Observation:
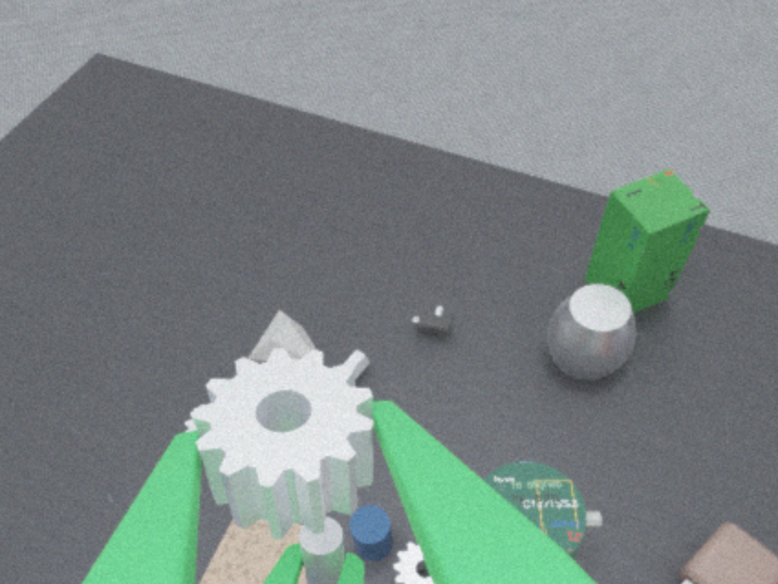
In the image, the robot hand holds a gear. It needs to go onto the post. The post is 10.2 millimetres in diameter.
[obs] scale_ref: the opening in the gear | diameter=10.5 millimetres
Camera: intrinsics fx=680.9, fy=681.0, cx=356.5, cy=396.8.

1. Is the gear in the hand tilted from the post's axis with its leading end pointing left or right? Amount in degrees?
0.0°

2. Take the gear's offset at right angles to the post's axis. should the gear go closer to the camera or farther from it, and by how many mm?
closer to the camera, 1.4 mm
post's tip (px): (321, 535)
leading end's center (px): (292, 466)
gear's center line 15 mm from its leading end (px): (285, 419)

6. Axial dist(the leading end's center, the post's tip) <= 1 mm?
no
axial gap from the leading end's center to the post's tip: 26.0 mm
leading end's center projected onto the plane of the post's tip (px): (302, 532)
